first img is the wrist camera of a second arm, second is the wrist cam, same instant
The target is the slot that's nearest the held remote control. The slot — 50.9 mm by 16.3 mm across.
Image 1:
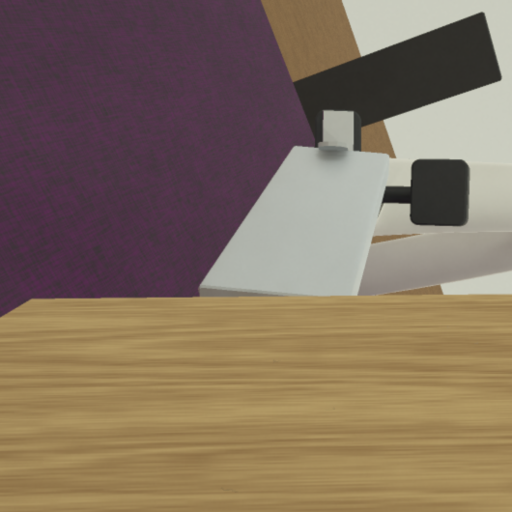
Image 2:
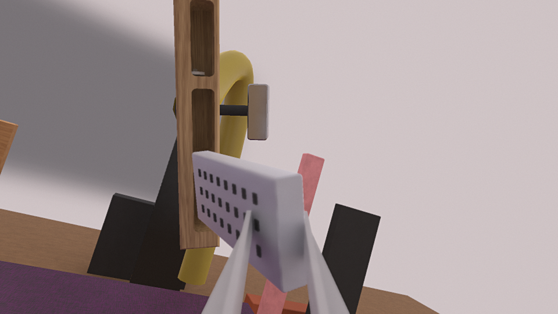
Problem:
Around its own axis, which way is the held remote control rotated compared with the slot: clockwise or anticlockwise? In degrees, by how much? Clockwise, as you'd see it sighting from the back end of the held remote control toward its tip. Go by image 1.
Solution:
anticlockwise, 3.7°

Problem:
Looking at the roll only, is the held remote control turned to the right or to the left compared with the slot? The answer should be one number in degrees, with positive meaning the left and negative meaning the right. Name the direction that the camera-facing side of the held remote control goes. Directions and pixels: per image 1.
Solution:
-3.7

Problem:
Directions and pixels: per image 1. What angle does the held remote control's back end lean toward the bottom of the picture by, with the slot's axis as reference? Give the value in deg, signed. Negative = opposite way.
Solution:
-15.4

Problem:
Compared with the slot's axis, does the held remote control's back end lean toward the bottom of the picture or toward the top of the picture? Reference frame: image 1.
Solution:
up

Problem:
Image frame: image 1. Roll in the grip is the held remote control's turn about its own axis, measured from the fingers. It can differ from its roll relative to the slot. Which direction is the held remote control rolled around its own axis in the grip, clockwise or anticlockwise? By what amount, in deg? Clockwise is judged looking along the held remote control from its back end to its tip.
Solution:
anticlockwise, 4.7°

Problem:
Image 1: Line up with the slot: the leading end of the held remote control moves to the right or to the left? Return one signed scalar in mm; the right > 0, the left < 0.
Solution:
-19.2

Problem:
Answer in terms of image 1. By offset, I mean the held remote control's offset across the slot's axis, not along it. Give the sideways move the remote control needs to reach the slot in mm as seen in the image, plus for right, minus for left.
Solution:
-19.2 mm

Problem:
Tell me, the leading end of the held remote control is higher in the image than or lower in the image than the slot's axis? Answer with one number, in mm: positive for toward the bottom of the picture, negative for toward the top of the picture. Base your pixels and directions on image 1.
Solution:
+0.6

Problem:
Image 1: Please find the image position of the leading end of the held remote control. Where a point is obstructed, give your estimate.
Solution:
(273, 309)

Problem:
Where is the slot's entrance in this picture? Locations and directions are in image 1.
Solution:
(190, 335)

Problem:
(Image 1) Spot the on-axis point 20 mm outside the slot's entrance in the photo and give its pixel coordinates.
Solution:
(211, 308)

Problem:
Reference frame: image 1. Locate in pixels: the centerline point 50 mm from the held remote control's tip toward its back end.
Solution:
(309, 231)

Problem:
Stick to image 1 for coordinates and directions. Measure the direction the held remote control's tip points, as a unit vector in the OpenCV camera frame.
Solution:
[-0.08, 0.53, -0.84]

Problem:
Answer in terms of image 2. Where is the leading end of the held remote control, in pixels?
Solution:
(203, 184)

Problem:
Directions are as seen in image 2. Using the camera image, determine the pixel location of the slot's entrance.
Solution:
(204, 201)

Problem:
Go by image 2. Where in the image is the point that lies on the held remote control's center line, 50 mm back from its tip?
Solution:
(229, 199)

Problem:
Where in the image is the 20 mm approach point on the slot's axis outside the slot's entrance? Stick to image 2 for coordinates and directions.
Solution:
(205, 210)

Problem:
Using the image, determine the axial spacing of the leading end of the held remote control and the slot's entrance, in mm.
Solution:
20.5 mm

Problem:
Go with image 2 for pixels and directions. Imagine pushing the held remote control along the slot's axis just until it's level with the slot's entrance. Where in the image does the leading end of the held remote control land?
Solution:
(203, 177)

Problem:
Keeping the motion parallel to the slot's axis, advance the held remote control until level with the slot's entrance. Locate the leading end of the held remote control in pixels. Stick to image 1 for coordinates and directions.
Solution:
(259, 336)

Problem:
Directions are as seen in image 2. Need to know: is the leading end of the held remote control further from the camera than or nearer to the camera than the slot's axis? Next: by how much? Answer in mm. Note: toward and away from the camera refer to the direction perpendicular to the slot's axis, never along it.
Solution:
nearer, 19.2 mm

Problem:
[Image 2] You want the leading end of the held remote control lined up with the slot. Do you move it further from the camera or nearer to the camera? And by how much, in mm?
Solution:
further, 19.2 mm
